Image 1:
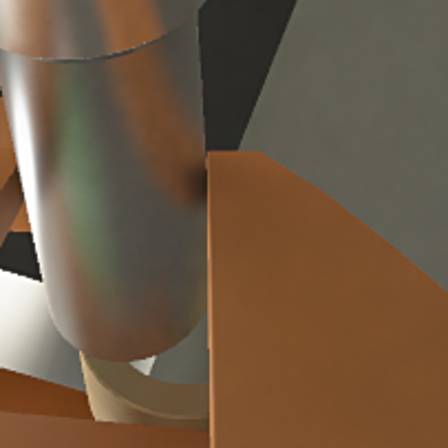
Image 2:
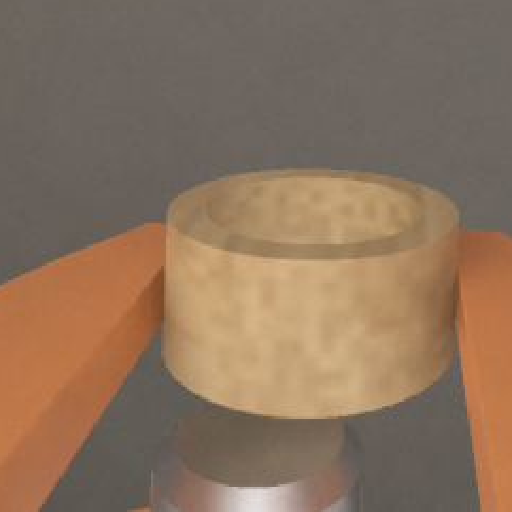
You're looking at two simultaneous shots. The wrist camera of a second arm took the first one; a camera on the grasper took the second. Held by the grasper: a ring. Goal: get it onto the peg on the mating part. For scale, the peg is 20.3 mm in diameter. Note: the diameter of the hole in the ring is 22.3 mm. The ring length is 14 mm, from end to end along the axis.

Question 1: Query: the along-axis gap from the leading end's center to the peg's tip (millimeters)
6.4 mm
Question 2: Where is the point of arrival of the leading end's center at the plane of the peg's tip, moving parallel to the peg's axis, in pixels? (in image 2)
x=307, y=399
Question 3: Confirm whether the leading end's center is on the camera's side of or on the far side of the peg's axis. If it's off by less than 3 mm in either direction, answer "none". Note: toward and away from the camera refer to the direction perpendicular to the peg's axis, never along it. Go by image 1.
none
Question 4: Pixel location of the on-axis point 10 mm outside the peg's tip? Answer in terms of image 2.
x=265, y=330
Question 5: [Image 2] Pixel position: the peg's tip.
x=260, y=433
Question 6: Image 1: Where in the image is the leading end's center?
x=189, y=297
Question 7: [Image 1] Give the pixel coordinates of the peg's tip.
x=132, y=289
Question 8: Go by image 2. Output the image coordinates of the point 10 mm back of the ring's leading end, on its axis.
x=313, y=243
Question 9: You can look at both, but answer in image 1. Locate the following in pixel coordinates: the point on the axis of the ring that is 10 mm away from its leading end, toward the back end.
x=193, y=343
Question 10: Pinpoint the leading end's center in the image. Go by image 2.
x=310, y=339
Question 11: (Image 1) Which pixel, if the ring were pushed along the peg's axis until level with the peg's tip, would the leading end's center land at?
x=186, y=266
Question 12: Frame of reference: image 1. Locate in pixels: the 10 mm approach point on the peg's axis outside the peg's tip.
x=138, y=338
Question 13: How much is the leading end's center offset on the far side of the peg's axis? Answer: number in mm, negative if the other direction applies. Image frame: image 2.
5.9
